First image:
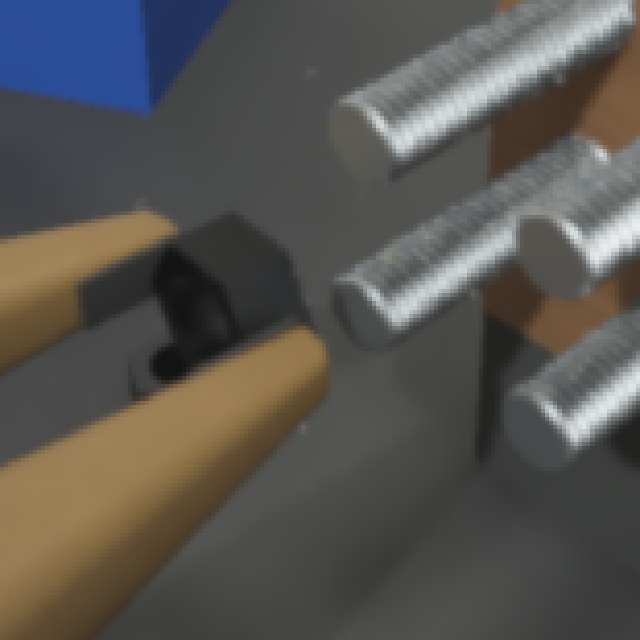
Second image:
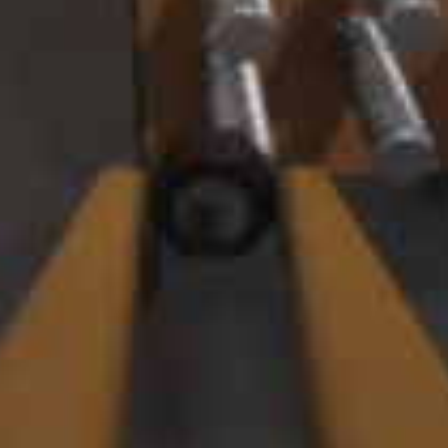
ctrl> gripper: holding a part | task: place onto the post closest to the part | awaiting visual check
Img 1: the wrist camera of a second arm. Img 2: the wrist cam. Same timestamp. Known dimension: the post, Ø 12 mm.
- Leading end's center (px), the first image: (264, 288)
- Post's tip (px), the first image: (359, 316)
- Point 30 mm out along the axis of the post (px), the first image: (185, 426)
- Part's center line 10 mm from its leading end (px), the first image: (201, 321)
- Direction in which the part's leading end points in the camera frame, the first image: [0.74, -0.42, 0.52]
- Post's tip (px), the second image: (243, 168)
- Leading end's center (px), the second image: (212, 173)
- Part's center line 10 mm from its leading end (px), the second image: (212, 211)
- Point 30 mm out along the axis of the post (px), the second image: (260, 283)
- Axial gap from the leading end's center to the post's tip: 1.1 cm
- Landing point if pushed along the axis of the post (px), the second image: (208, 136)
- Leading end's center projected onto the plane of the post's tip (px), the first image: (325, 251)
